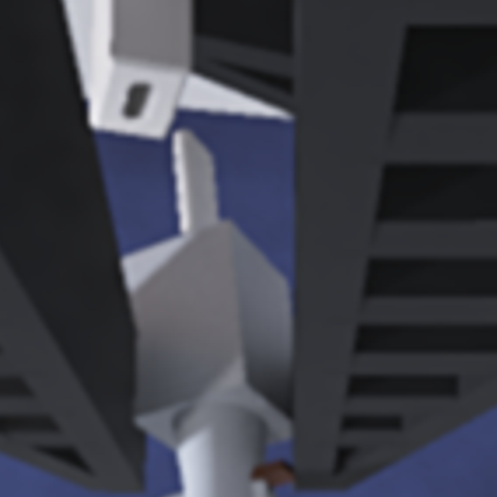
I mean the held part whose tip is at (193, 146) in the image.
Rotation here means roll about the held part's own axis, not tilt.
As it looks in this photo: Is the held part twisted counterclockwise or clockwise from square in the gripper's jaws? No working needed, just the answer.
counterclockwise

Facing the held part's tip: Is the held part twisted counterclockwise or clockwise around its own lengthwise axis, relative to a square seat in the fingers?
clockwise
